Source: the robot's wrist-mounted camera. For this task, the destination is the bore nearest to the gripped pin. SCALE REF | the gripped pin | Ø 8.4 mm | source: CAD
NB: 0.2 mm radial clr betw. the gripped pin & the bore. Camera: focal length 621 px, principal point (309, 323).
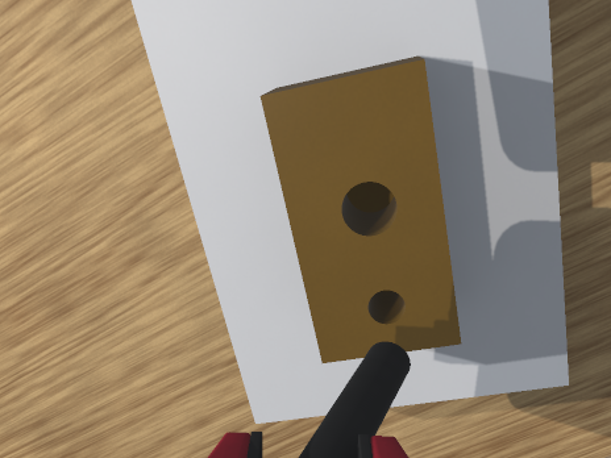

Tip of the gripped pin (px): (388, 361)
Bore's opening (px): (386, 307)
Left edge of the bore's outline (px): (368, 307)
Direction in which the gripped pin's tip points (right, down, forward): [0.40, -0.45, 0.80]
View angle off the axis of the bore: 23°
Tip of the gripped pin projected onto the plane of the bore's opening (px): (387, 293)
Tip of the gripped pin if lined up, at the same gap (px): (387, 377)
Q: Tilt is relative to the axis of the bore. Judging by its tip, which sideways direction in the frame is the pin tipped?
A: Right
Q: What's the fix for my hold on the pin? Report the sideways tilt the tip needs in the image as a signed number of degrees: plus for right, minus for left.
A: -18°
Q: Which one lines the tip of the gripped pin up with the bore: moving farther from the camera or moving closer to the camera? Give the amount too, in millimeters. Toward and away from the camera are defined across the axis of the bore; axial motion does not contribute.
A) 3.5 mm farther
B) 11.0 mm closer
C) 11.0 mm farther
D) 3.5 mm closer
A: A
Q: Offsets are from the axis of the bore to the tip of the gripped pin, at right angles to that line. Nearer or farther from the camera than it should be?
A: nearer
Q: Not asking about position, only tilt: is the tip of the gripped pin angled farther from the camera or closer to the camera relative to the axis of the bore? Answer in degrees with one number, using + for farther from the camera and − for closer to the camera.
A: -3
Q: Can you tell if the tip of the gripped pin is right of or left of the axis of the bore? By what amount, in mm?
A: 0.2 mm right
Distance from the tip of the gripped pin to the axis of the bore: 3.5 mm
